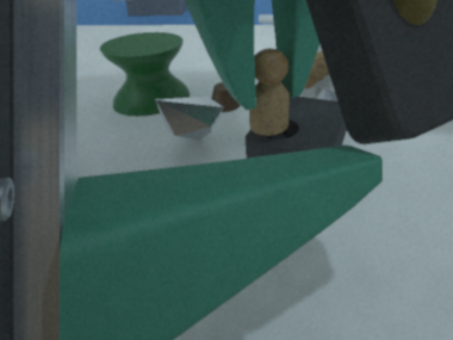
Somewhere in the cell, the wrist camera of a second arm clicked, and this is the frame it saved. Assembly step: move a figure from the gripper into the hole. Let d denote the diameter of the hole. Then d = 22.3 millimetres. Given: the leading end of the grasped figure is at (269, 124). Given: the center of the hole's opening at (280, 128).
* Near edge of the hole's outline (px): (280, 139)
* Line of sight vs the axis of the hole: 57 deg
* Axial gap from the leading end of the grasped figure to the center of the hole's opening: 5 mm
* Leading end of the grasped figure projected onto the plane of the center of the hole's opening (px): (269, 132)
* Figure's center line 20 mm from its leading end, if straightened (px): (267, 93)

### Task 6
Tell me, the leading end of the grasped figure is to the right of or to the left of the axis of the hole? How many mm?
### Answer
6 mm left

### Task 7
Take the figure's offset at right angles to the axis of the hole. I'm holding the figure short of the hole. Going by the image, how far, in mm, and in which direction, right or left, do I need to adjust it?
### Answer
6 mm, right

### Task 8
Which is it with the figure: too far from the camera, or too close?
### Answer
Too close to the camera, 3 mm.
